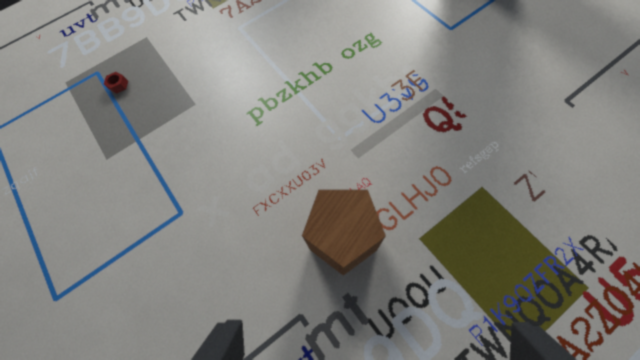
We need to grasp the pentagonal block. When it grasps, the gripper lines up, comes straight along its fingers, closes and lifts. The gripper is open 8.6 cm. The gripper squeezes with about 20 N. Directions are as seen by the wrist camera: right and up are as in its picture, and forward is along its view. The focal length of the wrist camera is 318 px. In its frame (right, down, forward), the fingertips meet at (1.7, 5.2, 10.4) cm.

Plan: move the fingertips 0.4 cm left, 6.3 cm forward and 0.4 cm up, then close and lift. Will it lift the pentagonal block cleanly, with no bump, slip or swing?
No
